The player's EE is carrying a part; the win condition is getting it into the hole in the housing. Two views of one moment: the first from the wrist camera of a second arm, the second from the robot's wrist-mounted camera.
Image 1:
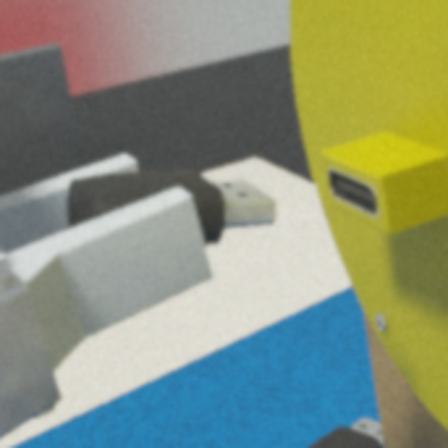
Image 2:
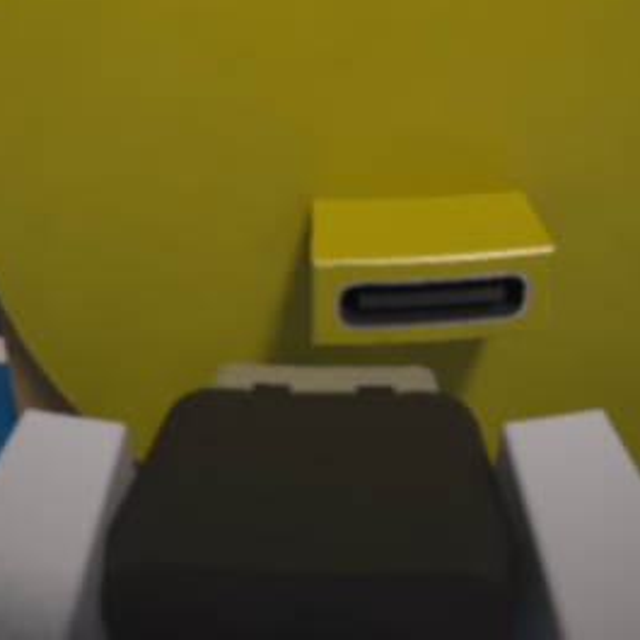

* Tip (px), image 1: (258,201)
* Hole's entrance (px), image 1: (352,191)
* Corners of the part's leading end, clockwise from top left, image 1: (242,177), (277,199), (275,226), (241,203)
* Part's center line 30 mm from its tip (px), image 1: (109,212)
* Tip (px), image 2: (324,390)
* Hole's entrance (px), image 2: (433,302)
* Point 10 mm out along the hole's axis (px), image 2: (447,351)
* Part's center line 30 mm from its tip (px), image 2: (309,580)
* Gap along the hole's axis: 15.5 mm
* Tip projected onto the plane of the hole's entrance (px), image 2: (323,307)
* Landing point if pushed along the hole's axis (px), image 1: (326,180)
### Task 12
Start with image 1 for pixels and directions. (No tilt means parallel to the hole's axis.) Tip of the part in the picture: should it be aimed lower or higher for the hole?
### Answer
higher
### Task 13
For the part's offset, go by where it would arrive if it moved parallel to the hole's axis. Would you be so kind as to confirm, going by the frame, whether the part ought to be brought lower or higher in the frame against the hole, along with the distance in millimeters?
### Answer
Lower, 3.9 mm
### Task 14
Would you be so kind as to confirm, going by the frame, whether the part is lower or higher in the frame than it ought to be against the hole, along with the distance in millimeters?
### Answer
Higher, 3.9 mm
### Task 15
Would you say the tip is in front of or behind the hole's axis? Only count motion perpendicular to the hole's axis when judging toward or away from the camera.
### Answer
Behind
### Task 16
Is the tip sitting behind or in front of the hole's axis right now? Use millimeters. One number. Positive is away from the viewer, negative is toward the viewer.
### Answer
11.7
